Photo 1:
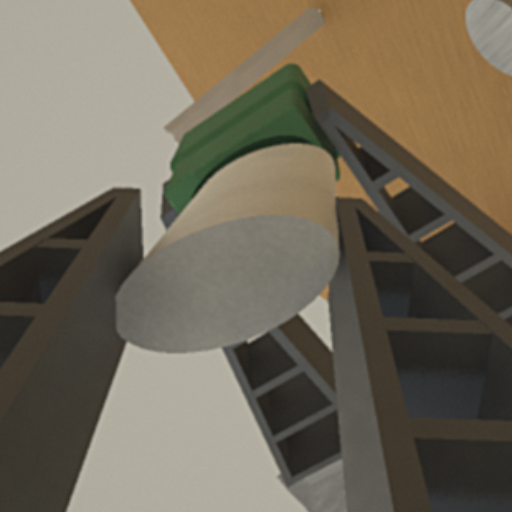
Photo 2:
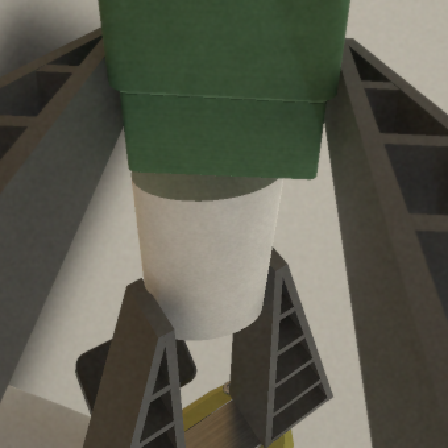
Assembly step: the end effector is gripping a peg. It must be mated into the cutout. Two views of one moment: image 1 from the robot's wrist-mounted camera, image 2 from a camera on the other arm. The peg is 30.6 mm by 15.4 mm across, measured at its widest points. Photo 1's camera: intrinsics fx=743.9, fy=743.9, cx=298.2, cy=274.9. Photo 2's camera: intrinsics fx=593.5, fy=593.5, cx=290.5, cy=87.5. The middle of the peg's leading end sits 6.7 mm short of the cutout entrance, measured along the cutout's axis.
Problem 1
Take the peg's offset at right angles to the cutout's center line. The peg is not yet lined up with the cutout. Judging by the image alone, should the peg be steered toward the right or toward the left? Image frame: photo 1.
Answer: Toward the left
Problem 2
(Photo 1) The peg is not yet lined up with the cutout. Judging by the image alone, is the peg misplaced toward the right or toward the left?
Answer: Toward the right
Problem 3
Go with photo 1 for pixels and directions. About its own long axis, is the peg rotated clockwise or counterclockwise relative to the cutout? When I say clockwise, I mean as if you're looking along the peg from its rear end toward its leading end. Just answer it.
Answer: clockwise
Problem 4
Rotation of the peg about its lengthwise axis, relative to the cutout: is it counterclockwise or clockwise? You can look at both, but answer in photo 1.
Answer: clockwise
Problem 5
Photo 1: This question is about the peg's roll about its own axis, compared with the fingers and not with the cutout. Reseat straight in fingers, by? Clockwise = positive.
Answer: +25.3°
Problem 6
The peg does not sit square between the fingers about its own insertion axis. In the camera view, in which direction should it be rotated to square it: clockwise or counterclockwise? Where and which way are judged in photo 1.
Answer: Clockwise
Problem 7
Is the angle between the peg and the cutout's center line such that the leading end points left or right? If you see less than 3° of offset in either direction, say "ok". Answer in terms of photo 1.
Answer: right
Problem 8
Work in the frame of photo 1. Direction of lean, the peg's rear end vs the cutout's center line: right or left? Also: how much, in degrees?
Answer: 3.8° left
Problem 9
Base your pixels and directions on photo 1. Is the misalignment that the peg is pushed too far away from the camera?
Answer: No
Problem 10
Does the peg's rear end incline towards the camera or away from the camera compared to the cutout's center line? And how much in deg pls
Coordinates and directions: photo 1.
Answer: 7.6° towards
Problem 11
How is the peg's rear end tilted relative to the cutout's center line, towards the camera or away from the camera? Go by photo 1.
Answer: towards
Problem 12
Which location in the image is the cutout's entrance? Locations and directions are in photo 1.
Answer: x=251, y=185
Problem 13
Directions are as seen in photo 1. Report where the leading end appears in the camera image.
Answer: x=264, y=188
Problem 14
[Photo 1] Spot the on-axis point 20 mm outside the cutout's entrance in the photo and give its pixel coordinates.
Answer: x=247, y=220
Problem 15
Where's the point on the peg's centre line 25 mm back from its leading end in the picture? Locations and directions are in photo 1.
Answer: x=252, y=217
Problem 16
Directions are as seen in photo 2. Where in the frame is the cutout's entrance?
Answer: x=226, y=142
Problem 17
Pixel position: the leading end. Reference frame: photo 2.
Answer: x=210, y=168
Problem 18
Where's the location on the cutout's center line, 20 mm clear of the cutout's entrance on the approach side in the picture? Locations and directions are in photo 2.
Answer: x=225, y=214
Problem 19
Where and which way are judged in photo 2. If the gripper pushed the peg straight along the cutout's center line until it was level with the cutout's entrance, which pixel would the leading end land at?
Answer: x=210, y=142
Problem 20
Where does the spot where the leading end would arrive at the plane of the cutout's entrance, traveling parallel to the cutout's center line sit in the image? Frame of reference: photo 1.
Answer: x=265, y=178
